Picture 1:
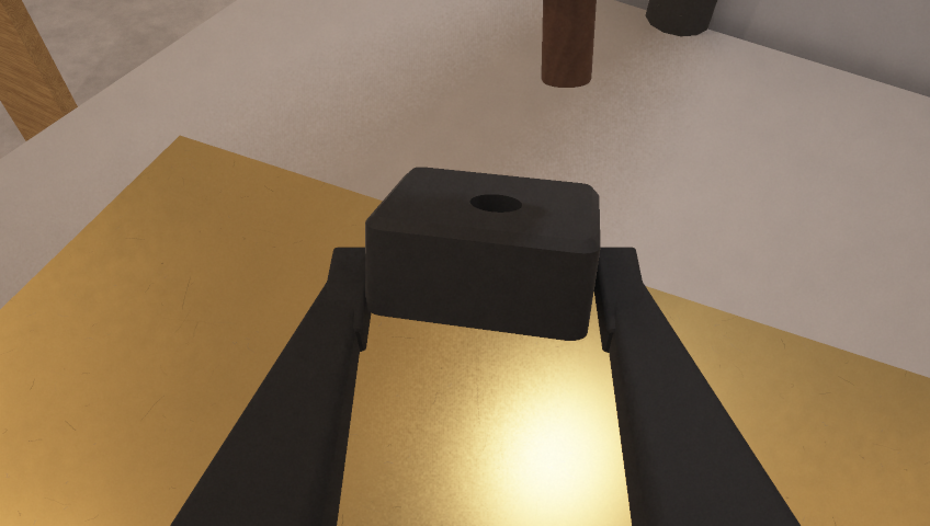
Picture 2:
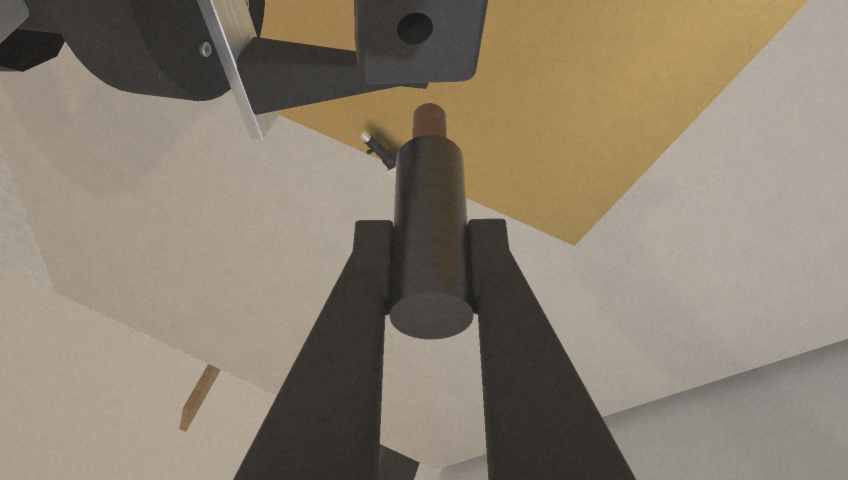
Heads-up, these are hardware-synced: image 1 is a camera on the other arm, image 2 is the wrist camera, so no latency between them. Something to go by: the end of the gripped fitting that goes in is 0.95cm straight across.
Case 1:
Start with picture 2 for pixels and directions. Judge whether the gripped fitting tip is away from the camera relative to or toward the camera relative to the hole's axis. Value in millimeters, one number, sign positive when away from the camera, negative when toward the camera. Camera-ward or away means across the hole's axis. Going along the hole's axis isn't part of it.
11
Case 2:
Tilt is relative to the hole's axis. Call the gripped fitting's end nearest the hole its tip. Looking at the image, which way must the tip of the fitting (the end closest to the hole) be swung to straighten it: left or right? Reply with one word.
left
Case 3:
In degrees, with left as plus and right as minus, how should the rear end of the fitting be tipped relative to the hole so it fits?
-7°
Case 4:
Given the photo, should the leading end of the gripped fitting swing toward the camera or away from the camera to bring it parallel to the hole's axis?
toward
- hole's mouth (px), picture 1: x=496, y=203
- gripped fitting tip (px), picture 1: x=566, y=80
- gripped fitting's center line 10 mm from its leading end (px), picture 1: x=568, y=26
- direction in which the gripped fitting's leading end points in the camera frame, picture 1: [0.04, 0.84, 0.53]
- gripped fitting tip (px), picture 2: x=429, y=115
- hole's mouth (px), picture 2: x=415, y=28
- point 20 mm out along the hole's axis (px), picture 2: x=424, y=71
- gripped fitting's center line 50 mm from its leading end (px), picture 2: x=430, y=248
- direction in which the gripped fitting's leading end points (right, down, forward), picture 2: [0.00, -0.75, 0.66]
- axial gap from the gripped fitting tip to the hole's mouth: 25 mm
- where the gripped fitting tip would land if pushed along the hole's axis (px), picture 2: x=417, y=60
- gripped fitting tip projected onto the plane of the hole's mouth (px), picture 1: x=551, y=206
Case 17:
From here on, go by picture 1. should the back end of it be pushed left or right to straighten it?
right
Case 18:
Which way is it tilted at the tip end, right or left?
right
